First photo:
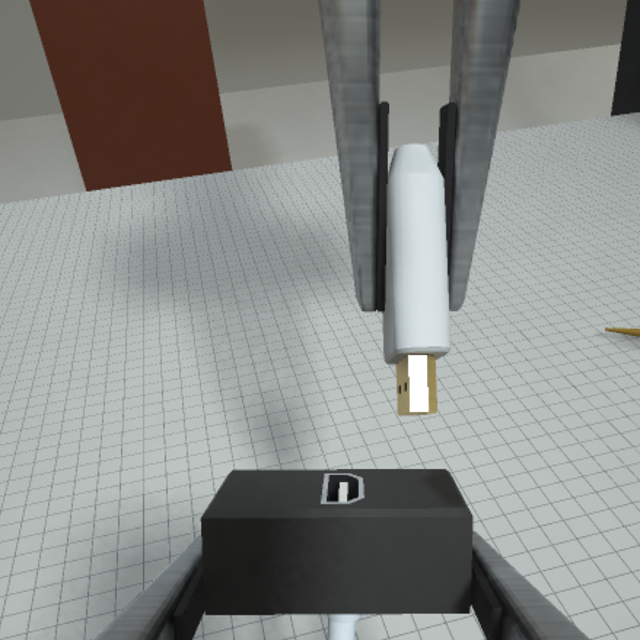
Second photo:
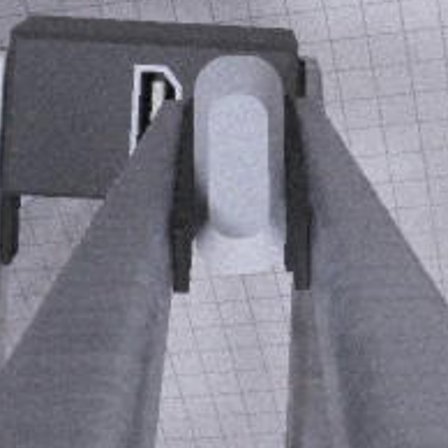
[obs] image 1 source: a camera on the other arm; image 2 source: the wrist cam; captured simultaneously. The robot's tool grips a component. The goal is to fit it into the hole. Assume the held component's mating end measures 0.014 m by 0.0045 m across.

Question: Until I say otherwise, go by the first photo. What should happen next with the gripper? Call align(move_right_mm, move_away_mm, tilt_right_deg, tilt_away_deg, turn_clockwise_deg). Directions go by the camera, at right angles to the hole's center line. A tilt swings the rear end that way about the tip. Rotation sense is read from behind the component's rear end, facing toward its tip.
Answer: align(-12.0, -0.6, 2, -13, 4)
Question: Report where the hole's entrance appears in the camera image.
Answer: (343, 487)
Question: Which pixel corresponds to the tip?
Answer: (417, 414)
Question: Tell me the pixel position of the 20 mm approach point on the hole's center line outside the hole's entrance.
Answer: (342, 366)
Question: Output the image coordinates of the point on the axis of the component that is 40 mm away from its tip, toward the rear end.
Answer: (408, 169)
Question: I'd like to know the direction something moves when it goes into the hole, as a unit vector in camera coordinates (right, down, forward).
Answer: [0.00, 0.98, 0.18]
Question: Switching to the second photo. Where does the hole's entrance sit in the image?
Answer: (155, 123)
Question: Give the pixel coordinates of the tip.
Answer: (242, 151)
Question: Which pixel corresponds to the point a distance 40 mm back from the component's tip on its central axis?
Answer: (238, 164)
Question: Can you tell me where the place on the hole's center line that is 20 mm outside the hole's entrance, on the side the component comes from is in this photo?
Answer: (143, 163)
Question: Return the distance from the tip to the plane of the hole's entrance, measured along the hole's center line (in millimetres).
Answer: 12.1 mm
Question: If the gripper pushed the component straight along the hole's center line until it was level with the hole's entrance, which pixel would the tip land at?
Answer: (242, 128)
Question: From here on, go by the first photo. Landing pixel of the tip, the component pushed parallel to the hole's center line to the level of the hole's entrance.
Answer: (416, 487)
